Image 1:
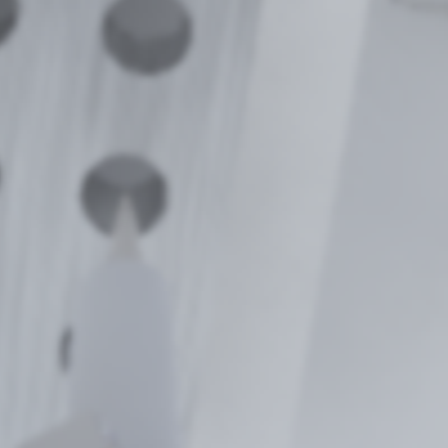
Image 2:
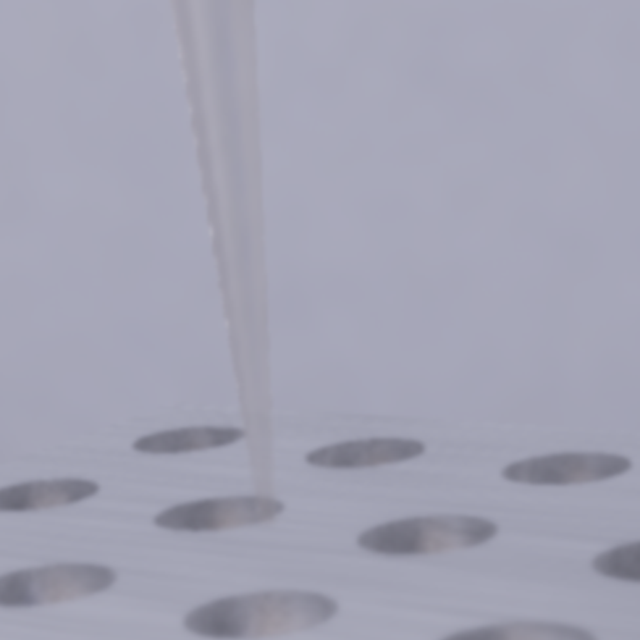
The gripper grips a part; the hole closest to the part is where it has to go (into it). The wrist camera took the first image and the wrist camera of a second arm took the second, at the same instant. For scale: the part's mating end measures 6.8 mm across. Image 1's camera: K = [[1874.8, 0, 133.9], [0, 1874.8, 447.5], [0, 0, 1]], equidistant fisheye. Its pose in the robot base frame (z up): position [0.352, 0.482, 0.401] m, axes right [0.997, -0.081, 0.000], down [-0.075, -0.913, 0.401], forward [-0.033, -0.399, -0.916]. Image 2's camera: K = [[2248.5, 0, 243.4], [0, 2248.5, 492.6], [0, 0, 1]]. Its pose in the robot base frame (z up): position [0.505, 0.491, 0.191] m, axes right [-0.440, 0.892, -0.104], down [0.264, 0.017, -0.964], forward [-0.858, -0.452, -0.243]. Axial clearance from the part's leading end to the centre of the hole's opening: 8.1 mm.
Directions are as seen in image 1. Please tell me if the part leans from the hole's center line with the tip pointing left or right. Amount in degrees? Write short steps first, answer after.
Tip at (125, 199)
50 mm back along its center line: (124, 316)
If it were straight, that would be at (124, 316)
The difference has a component of 0.1 px right
At about 8.5 px/mm, that's 0.1 / 8.5 = 0.0 mm
Its back end leans asin(0.0 / 50) = 0° that way
So: 0°
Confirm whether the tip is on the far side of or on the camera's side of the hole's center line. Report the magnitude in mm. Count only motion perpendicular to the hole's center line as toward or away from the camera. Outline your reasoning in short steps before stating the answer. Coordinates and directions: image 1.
Image 1: tip at (125, 199), hole at (124, 196)
Image 2: tip at (268, 523), hole at (260, 614)
Let g be the gap along the axis, d the offset away from image 1's camera, and s the offset to the right in image 1
s ≈ 0.3 mm
In image 1 it looks 0.4 mm out along the axis: 0.27 g + 0.96 d = 0.4
In image 2 it looks 7.4 mm out along the axis: 0.96 g + 0.16 d - 0.25 s = 7.4
Solving: g = 8.1 mm, d = -1.9 mm
So: camera's side, 1.9 mm
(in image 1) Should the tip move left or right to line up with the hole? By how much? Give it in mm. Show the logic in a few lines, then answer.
Tip at (125, 199), hole at (124, 196)
Gap along the axis ≈ 8.1 mm
Pushed straight in, it lands at (126, 184)
Its miss has a component of 1.8 px right
Scale that way ≈ 6.81 px/mm
Offset = 1.8 / 6.81 = 0.3 mm
So: left, 0.3 mm
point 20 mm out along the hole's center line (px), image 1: (123, 236)
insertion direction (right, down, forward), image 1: [0.00, -0.40, 0.92]
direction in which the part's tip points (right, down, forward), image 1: [0.00, -0.40, 0.92]
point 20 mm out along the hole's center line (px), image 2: (235, 382)
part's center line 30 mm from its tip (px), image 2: (229, 161)
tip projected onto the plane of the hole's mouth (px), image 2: (278, 616)
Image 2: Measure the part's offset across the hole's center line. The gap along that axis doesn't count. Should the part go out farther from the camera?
Yes
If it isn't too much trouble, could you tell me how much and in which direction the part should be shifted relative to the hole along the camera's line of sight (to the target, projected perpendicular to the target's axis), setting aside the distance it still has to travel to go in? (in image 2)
1.3 mm away from the camera
